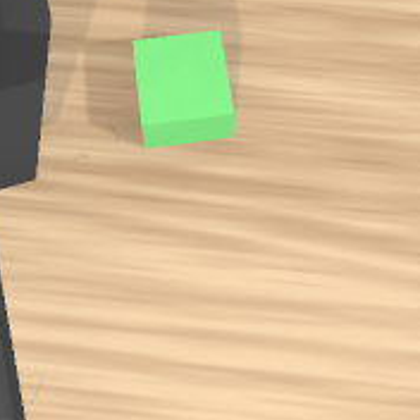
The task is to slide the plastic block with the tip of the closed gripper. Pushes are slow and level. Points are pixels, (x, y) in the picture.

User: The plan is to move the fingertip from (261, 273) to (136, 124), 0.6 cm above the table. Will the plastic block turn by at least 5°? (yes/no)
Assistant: yes
